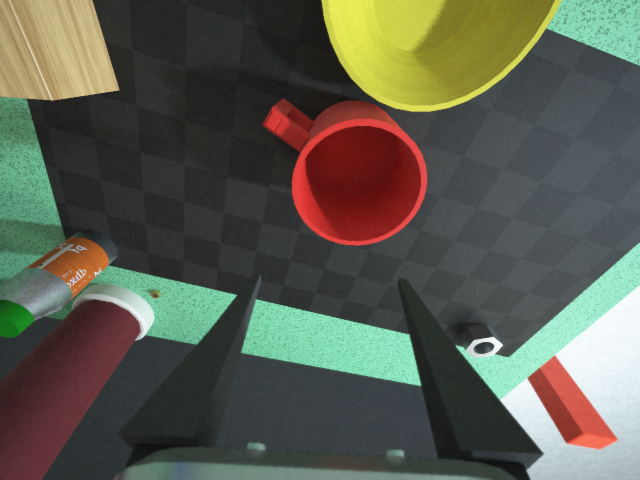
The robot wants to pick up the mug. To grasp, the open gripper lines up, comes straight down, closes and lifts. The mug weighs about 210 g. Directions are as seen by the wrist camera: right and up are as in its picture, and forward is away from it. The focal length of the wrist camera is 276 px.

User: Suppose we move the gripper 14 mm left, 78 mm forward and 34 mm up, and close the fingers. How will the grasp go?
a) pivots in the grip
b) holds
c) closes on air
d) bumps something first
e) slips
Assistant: d
